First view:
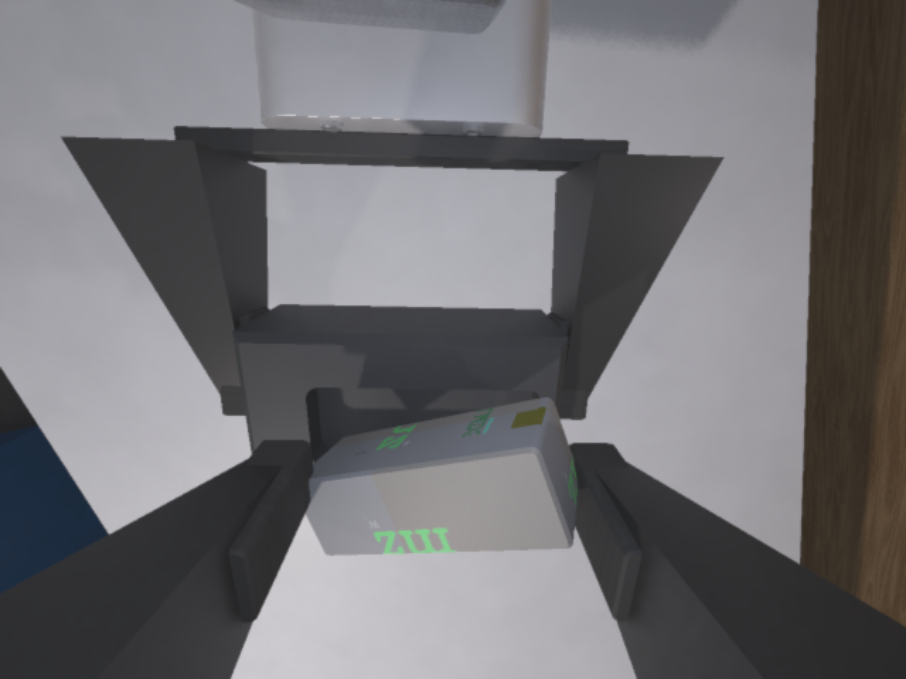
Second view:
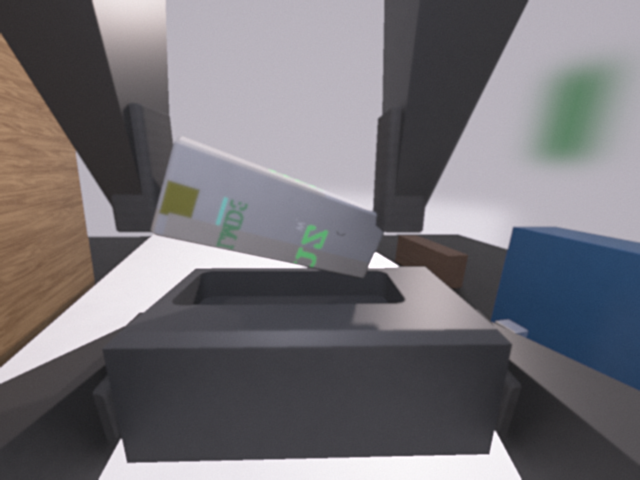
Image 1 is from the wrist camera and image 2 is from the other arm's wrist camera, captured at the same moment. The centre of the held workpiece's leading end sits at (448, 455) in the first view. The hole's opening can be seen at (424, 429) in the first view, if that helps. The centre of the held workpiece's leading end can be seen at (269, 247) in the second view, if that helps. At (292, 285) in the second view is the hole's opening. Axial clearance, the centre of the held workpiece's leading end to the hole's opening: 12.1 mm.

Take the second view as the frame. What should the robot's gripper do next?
Swing the held workpiece's rear end 21° left, pivoting on its leading end. Turn it 23° clockwise, as seen from its rear end. Move the held workpiece 7 mm right. Then slide it straight in.
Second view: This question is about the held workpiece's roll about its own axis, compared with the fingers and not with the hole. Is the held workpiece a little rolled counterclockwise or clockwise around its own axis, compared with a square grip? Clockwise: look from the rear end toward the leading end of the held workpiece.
Counterclockwise
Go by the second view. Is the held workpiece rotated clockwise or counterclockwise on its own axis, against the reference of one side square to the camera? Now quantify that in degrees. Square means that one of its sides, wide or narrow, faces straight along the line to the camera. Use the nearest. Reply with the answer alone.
Counterclockwise, 21°
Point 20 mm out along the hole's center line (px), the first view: (419, 476)
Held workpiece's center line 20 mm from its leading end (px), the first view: (413, 510)
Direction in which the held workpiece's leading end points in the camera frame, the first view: [0.34, -0.30, 0.89]
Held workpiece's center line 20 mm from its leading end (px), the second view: (293, 182)
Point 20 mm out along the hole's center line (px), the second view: (291, 221)
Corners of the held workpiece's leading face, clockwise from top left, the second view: (161, 211), (335, 254), (362, 278), (153, 235)
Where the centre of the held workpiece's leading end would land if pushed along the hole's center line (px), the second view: (270, 285)
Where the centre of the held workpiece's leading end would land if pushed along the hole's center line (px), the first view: (447, 429)
